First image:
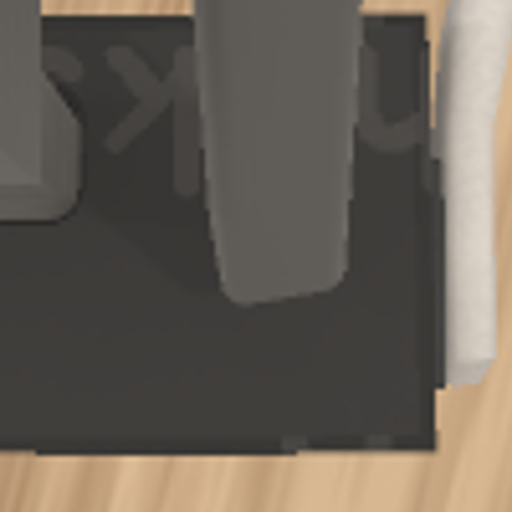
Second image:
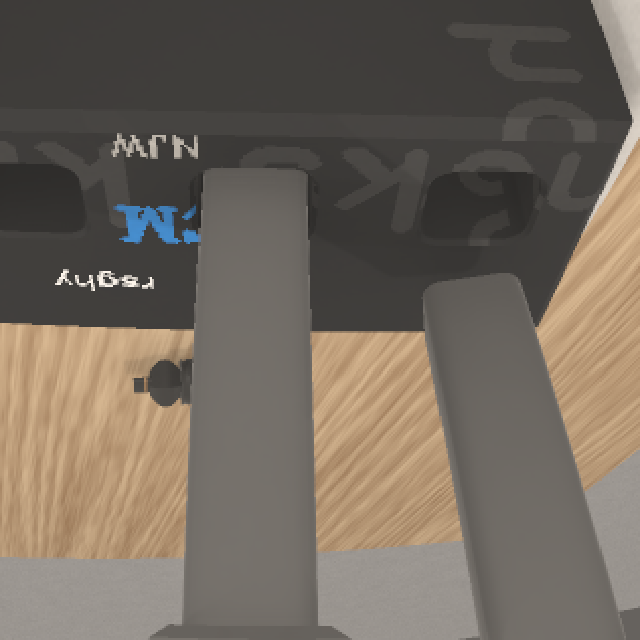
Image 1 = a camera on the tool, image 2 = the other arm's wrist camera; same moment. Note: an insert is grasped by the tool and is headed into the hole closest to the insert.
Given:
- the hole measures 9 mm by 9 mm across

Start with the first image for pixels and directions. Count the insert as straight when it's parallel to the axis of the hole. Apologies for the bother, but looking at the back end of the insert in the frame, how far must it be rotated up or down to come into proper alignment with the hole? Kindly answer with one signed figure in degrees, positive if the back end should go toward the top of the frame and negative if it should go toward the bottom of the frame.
-16°

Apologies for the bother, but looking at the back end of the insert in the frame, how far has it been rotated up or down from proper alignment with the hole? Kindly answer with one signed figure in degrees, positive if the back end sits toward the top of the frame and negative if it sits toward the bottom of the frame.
+16°

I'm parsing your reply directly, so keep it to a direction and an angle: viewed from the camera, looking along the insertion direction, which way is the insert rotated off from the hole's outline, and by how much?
counterclockwise 10°

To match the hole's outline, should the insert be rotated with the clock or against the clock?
with

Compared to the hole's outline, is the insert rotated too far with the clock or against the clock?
against

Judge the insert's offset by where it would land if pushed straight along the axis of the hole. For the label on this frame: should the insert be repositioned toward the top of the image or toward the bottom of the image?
Top

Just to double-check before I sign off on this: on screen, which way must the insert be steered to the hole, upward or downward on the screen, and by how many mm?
Upward, 6.4 mm

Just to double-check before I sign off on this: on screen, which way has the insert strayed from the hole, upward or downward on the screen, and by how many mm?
Downward, 6.4 mm
